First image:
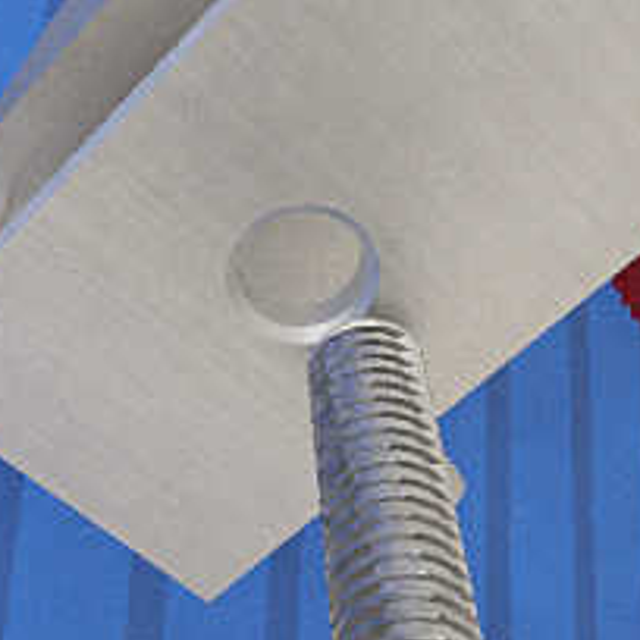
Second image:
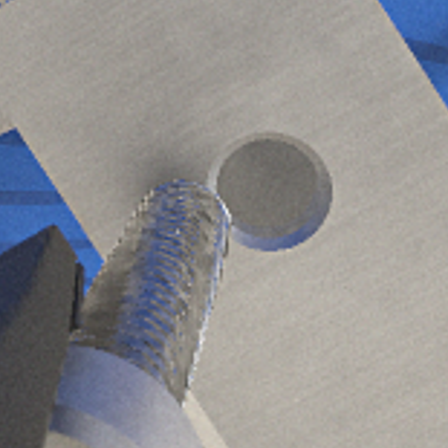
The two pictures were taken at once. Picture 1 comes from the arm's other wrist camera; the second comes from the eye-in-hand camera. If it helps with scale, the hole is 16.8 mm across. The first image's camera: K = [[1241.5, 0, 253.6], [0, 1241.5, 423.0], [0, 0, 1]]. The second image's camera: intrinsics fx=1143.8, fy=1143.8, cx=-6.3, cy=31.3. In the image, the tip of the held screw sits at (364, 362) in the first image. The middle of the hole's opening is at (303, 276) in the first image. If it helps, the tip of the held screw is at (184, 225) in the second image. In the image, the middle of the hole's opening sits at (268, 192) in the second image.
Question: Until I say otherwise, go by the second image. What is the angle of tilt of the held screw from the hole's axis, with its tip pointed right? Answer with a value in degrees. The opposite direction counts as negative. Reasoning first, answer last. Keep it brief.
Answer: Tip at (184, 225)
50 mm back along its center line: (135, 336)
If it were straight, that would be at (186, 355)
The difference has a component of 47.6 px left
At about 8.26 px/mm, that's 47.6 / 8.26 = 5.8 mm
Its rear end leans asin(5.8 / 50) = 7° that way, so its tip points right
So: 7
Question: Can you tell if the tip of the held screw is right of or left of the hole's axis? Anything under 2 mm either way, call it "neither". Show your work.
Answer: Tip at (184, 225), hole at (268, 192)
Gap along the axis ≈ 2.0 mm
Pushed straight in, it lands at (184, 221)
Its miss has a component of 87.2 px left
Scale that way ≈ 6.19 px/mm
Offset = 87.2 / 6.19 = 14.1 mm
So: Left
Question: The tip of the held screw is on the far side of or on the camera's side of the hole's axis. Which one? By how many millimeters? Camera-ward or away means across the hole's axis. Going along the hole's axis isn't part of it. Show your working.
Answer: The second image: tip at (184, 225), hole at (268, 192)
The first image: tip at (364, 362), hole at (303, 276)
Let g be the gap along the axis, d the offset away from the second image's camera, and s the offset to the right in the second image
s ≈ -14.1 mm
In the second image it looks 2.3 mm out along the axis: 0.29 g + 0.95 d + 0.12 s = 2.3
In the first image it looks 12.6 mm out along the axis: 0.46 g - 0.18 d - 0.87 s = 12.6
Solving: g = 2.1 mm, d = 3.6 mm
So: 3.6 mm to the far side
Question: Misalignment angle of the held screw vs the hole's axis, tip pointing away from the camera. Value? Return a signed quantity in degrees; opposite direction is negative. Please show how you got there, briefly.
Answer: Tip at (184, 225)
50 mm back along its center line: (135, 336)
If it were straight, that would be at (186, 355)
The difference has a component of 21.8 px towards the camera
At about 7.85 px/mm, that's 21.8 / 7.85 = 2.8 mm
Its rear end leans asin(2.8 / 50) = 3° that way, so its tip points away from the camera
So: 3
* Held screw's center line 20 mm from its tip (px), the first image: (379, 464)
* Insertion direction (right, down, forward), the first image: [-0.04, -0.55, 0.83]
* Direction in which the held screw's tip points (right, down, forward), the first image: [-0.03, -0.66, 0.75]
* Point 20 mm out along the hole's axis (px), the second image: (278, 231)
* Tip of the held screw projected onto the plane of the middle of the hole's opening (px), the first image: (362, 354)
